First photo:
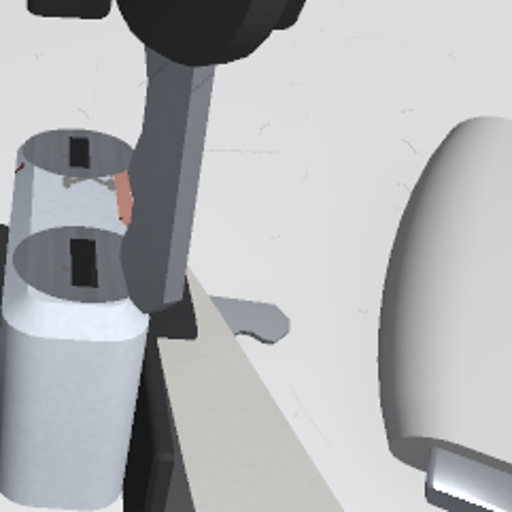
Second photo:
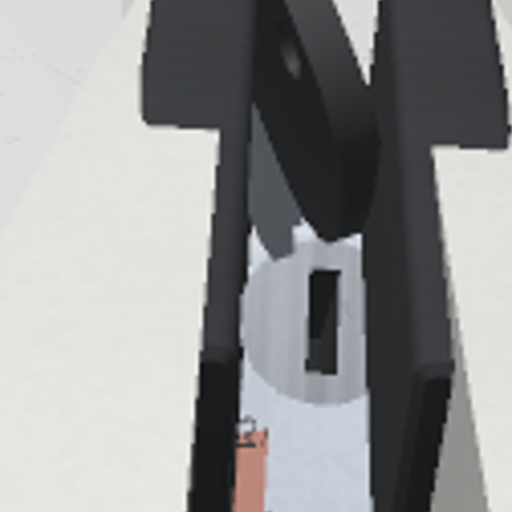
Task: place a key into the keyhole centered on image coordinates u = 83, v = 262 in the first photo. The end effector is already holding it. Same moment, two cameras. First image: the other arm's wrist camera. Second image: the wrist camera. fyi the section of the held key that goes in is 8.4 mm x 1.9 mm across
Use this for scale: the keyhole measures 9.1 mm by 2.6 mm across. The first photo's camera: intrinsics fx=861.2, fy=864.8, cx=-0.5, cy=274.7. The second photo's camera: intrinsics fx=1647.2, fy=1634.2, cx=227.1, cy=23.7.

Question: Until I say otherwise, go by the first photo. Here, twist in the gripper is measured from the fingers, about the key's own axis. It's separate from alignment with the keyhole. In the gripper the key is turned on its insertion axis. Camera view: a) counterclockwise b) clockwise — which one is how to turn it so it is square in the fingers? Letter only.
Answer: b

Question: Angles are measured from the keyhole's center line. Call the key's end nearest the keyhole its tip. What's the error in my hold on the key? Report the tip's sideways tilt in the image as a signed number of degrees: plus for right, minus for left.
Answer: 1.8°

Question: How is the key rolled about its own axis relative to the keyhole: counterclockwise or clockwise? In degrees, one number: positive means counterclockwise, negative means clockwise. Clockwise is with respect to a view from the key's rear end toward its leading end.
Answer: +23.9

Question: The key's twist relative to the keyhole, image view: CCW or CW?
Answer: CCW

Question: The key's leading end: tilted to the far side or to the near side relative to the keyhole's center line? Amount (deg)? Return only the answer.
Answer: 1.2° to the near side

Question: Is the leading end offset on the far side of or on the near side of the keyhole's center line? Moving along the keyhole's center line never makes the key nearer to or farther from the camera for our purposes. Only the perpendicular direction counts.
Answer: Near side

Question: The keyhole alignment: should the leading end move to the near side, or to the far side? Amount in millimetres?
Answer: 7.3 mm to the far side

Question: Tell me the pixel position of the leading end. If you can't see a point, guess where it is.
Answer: (145, 305)

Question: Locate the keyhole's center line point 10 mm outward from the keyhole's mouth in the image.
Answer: (93, 172)

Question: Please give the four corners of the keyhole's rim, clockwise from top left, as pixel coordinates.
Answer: (70, 238), (95, 239), (98, 288), (71, 286)

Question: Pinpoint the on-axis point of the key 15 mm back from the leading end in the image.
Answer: (163, 154)

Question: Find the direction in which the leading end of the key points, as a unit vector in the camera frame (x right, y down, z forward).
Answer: [-0.01, 0.85, 0.52]

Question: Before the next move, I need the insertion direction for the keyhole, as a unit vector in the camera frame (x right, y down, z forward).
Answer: [-0.04, 0.84, 0.54]

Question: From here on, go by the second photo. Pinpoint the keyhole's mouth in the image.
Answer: (323, 320)

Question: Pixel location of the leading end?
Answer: (264, 224)

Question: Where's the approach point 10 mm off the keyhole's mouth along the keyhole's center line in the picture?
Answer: (332, 288)

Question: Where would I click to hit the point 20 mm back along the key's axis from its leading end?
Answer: (282, 148)

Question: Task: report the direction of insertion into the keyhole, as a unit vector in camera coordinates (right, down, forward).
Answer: [-0.02, 0.42, 0.91]

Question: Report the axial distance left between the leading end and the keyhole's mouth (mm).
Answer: 0.7

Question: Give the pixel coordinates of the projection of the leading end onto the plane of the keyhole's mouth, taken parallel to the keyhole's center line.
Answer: (263, 227)

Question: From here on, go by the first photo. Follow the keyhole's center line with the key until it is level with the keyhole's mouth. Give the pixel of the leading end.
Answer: (144, 311)

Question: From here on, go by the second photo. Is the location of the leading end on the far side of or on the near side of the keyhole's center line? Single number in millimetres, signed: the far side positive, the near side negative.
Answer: +7.1

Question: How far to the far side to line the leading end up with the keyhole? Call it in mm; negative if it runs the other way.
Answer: -7.1
